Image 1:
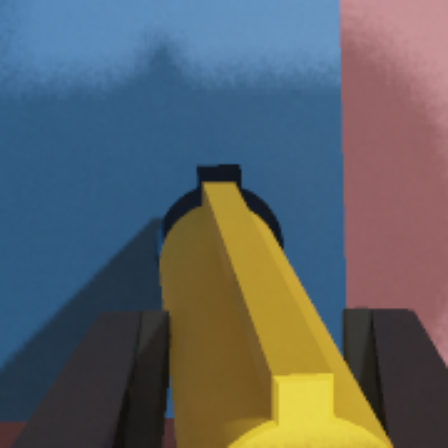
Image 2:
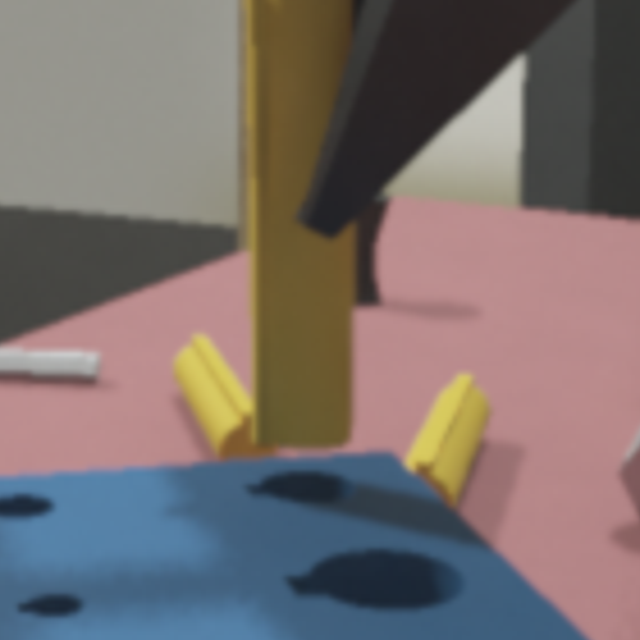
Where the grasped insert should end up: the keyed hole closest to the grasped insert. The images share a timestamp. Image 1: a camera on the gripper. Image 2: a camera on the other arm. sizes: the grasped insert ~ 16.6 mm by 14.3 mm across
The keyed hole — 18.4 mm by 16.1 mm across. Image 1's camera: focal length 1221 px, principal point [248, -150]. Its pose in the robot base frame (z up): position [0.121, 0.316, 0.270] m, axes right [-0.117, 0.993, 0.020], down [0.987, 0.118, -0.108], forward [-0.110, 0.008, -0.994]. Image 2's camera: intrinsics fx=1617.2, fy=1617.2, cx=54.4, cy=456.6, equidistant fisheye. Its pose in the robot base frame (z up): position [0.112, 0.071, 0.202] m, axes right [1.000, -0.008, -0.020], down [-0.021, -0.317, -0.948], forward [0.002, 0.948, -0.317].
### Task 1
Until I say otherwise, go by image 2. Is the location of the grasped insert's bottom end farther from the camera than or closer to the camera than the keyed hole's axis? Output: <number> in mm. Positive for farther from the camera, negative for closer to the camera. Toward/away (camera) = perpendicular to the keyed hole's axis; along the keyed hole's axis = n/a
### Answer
0.0
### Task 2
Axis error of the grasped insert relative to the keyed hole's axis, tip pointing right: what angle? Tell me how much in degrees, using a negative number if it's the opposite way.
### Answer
+1
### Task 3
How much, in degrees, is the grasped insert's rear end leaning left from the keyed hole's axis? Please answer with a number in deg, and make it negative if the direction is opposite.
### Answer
+1
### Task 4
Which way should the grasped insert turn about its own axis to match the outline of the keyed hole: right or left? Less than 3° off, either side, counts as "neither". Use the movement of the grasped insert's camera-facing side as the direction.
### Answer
neither
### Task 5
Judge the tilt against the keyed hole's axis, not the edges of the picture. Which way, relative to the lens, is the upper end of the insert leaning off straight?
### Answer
Away from the lens
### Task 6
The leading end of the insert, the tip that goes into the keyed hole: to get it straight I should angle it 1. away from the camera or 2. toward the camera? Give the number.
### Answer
1
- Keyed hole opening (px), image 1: [219, 249]
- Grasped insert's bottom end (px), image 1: [219, 263]
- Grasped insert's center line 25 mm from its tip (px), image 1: [237, 321]
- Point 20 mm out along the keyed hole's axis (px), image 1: [219, 289]
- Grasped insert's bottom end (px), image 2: [309, 440]
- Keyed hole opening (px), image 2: [308, 486]
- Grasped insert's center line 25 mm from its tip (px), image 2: [309, 288]
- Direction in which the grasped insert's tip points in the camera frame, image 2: [0.03, 0.97, 0.25]
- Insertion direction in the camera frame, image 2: [0.02, 0.95, 0.32]
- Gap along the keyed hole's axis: 8.0 mm
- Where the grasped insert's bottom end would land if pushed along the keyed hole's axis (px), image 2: [307, 486]
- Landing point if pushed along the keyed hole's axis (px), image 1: [219, 249]
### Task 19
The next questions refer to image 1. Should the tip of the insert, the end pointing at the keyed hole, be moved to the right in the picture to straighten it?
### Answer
Yes
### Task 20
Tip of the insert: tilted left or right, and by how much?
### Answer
Left by 4°
